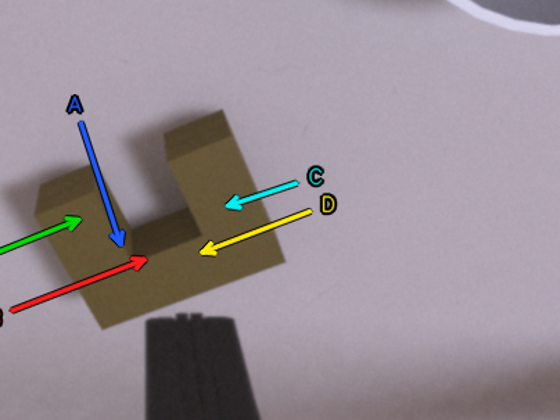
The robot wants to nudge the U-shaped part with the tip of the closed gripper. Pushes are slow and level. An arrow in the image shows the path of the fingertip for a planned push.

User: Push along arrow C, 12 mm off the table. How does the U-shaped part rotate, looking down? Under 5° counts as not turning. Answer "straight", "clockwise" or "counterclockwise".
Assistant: straight
